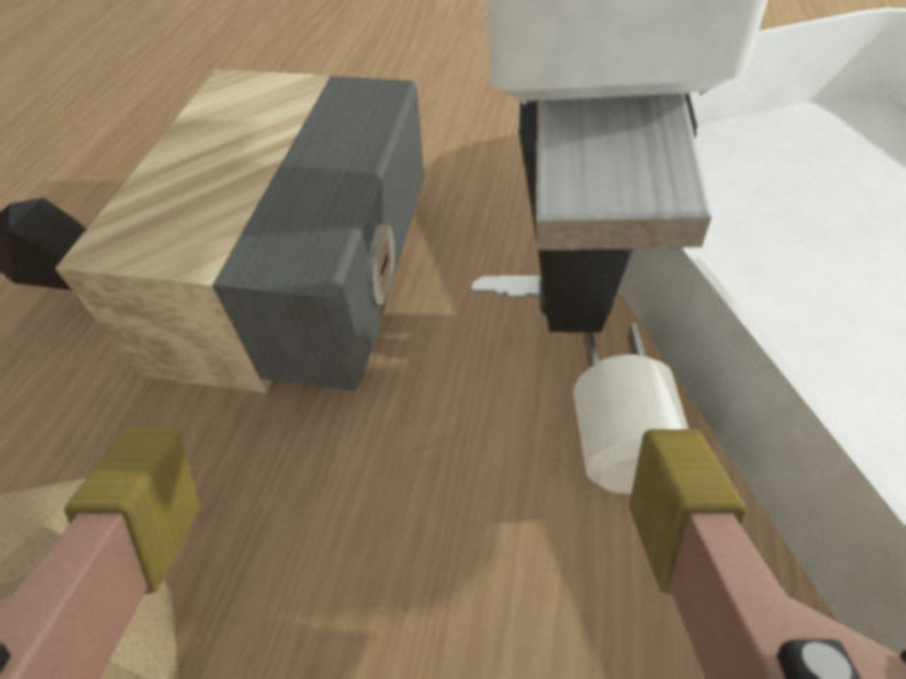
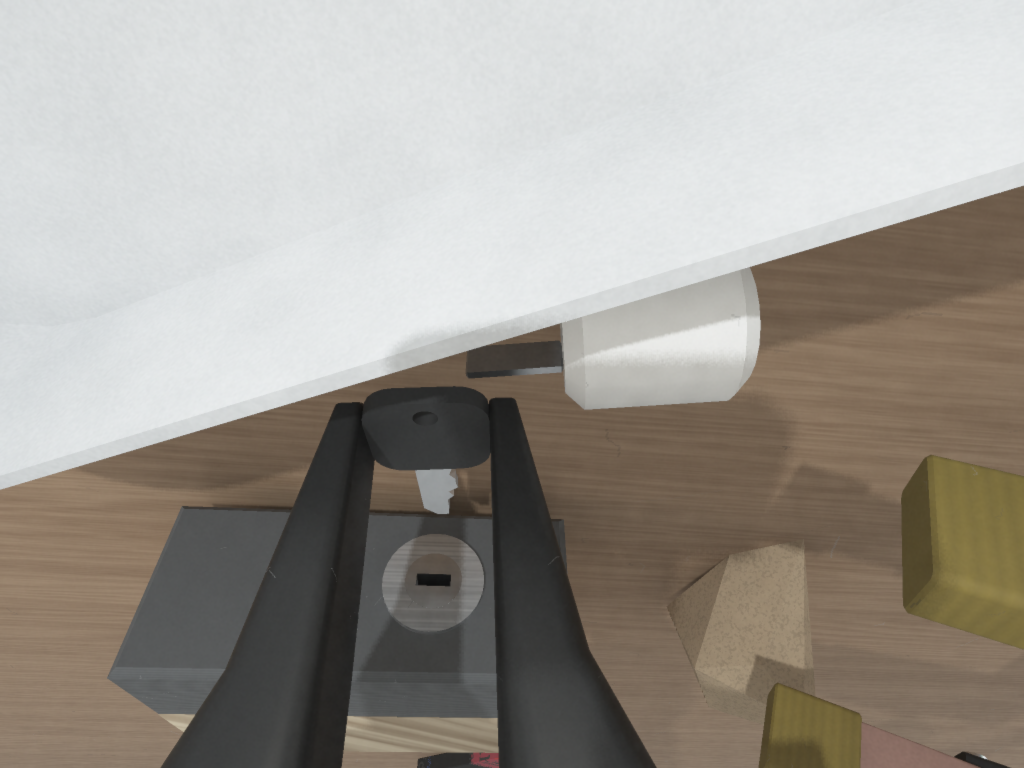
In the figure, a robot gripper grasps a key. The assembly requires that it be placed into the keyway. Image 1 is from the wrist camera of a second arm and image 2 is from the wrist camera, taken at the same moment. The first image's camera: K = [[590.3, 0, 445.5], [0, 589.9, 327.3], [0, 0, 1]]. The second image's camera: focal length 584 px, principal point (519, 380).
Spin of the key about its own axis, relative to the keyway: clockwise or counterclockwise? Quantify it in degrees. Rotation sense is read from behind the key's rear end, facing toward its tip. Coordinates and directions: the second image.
2.9 degrees counterclockwise
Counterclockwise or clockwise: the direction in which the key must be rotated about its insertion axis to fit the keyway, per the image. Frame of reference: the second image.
clockwise
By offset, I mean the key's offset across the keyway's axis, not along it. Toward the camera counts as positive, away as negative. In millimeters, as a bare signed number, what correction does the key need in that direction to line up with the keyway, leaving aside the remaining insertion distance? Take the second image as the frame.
3
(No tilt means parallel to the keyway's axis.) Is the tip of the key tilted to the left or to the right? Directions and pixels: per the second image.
The tip is tilted to the right.
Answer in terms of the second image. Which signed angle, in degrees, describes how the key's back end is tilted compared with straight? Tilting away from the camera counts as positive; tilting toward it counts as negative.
-4.1°
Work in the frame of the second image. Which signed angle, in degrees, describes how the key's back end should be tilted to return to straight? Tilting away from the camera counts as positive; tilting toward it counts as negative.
+4.1°
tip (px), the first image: (472, 288)
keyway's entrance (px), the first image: (384, 265)
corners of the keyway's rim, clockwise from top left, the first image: (387, 251), (388, 258), (381, 278), (380, 271)
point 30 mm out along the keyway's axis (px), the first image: (486, 274)
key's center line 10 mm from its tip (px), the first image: (507, 288)
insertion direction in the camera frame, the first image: [-0.98, -0.11, 0.14]
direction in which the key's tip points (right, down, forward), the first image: [-0.99, -0.01, 0.16]
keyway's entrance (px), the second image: (433, 579)
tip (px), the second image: (443, 509)
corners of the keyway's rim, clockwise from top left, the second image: (417, 573), (451, 574), (450, 586), (415, 585)
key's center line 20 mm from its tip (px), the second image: (434, 459)
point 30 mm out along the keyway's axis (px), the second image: (429, 515)
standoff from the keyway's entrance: 26 mm
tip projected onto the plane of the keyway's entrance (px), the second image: (445, 565)
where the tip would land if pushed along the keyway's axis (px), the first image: (384, 279)
